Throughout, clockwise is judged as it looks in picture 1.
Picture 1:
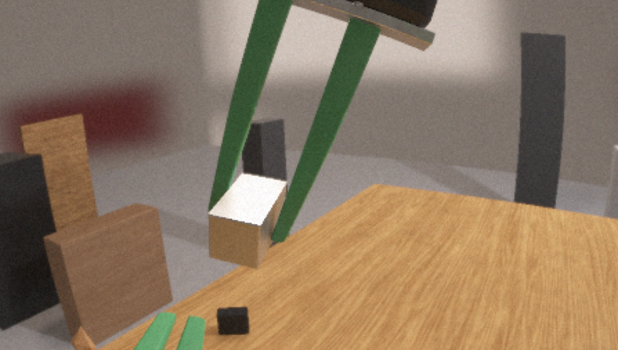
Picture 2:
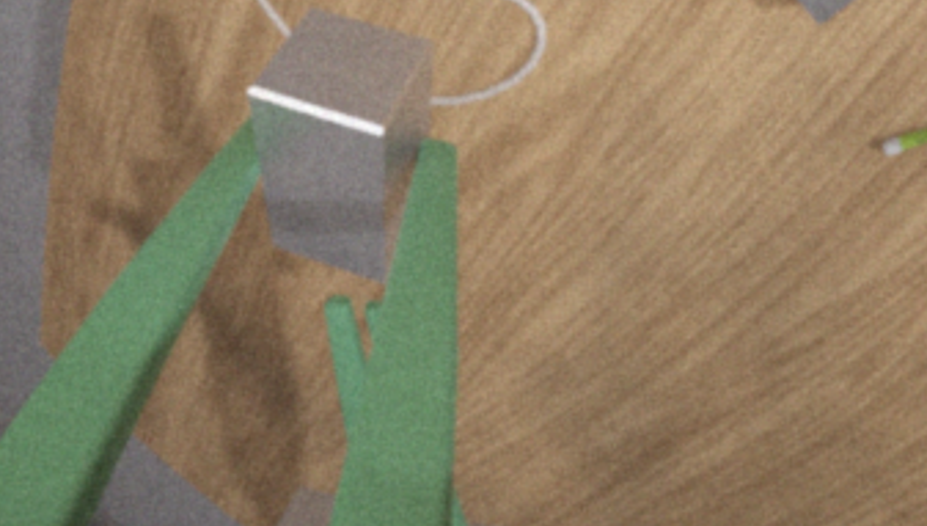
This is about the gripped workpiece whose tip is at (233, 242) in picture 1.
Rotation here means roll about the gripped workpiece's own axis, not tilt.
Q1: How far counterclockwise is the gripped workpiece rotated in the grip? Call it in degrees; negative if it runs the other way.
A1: 12
